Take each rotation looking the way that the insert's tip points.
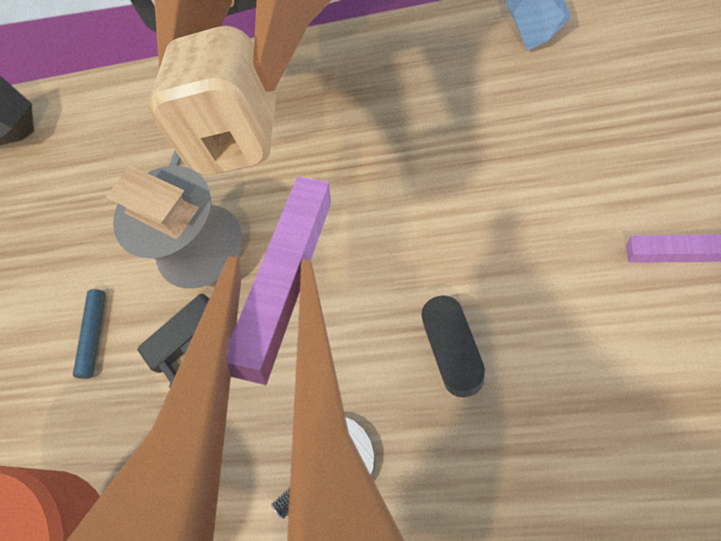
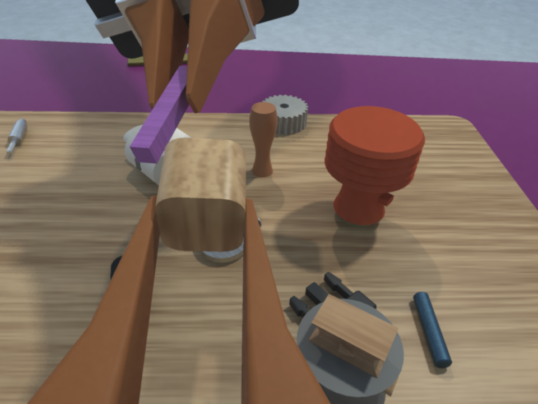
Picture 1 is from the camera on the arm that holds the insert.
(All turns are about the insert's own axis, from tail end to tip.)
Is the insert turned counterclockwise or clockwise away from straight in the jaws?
counterclockwise
